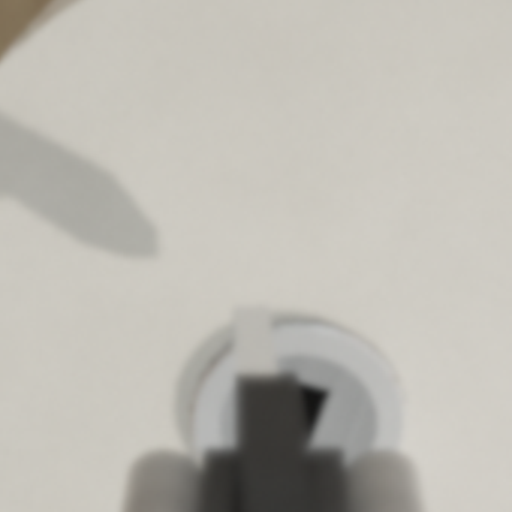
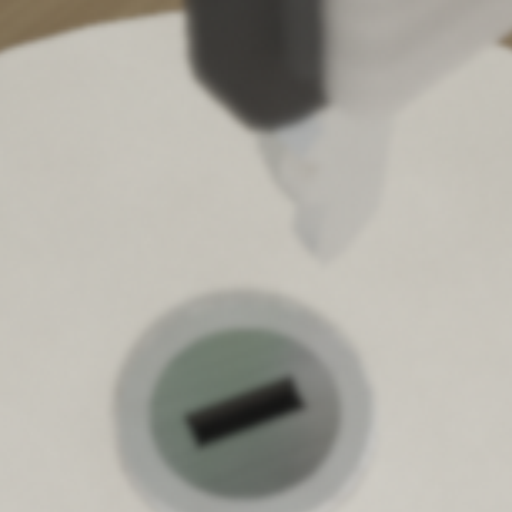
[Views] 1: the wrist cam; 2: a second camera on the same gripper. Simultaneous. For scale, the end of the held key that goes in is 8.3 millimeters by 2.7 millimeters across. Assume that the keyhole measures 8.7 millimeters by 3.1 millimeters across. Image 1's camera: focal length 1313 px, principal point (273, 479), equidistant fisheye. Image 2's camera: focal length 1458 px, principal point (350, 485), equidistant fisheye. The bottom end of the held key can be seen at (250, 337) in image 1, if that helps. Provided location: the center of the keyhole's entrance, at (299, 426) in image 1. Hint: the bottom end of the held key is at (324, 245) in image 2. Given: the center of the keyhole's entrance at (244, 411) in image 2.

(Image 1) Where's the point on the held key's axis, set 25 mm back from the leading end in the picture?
(265, 496)
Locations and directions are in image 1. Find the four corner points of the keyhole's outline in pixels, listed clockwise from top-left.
(298, 380), (331, 390), (299, 471), (267, 462)
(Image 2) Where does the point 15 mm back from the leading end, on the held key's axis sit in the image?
(334, 128)
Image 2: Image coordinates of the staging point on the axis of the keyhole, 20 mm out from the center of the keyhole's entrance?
(237, 267)
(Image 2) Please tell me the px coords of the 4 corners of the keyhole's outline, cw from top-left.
(182, 415), (291, 374), (307, 408), (197, 450)
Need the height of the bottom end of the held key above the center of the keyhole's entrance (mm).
5.9 mm
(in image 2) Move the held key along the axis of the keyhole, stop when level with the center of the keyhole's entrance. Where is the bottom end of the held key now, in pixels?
(322, 286)
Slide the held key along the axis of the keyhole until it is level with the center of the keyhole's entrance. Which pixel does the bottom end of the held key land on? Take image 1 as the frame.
(250, 309)
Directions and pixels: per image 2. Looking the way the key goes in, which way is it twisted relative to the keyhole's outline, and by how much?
Counterclockwise, 18°
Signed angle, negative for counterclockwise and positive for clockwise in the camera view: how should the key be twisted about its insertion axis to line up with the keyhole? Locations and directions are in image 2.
18°
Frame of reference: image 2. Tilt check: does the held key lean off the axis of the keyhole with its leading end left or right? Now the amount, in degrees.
Left, 1°
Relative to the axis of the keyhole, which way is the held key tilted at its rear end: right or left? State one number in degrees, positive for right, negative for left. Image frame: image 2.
1
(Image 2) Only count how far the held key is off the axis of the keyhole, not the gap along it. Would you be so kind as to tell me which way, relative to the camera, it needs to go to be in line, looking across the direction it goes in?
Toward the camera
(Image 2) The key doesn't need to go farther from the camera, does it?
No, it doesn't.
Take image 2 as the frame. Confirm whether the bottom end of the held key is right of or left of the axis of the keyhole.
Right
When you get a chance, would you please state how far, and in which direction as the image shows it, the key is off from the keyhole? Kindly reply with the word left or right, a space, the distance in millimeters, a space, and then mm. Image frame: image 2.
right 5.8 mm
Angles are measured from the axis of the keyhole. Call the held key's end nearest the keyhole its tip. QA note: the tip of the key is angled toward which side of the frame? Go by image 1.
Left
